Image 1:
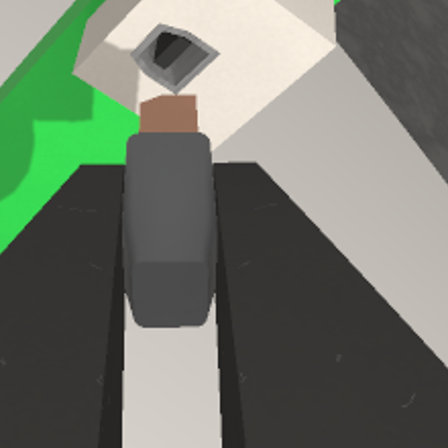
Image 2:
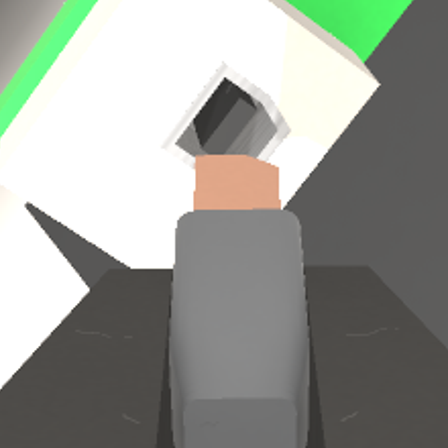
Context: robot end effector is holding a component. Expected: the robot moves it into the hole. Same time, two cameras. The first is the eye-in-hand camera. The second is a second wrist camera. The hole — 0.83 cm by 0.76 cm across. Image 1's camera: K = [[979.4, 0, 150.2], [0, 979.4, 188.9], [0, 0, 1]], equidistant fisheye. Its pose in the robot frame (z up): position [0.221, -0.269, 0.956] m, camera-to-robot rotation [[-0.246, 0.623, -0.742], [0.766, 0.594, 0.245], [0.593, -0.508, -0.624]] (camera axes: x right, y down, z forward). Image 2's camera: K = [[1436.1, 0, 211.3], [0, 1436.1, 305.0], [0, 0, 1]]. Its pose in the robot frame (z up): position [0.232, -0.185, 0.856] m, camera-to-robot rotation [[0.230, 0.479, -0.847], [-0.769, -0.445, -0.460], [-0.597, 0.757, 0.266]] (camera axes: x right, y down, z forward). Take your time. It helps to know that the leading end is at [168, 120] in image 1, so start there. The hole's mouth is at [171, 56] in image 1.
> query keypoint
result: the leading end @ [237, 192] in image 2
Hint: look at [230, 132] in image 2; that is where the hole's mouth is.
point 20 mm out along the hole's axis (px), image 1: [156, 151]
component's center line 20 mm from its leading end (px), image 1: [169, 209]
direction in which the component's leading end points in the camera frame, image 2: [0.01, -0.57, 0.82]
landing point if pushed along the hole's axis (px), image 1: [178, 51]

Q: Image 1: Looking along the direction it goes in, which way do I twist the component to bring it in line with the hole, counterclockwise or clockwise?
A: Twist it 39° clockwise.

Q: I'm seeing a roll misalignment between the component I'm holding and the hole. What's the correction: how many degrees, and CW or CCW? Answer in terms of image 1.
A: 39° CW

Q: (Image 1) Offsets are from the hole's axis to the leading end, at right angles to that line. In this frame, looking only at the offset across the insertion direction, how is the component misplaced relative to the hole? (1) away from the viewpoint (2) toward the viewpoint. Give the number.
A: 2
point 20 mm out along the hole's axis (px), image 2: [256, 199]

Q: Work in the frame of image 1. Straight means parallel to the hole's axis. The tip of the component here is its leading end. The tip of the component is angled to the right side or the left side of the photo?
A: It is angled to the left side.
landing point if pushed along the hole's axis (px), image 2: [219, 143]

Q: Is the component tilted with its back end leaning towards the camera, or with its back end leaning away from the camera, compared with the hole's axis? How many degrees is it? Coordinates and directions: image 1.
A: 12 deg towards

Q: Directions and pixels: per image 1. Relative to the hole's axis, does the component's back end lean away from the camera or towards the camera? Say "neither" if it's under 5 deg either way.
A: towards
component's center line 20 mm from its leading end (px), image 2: [238, 322]
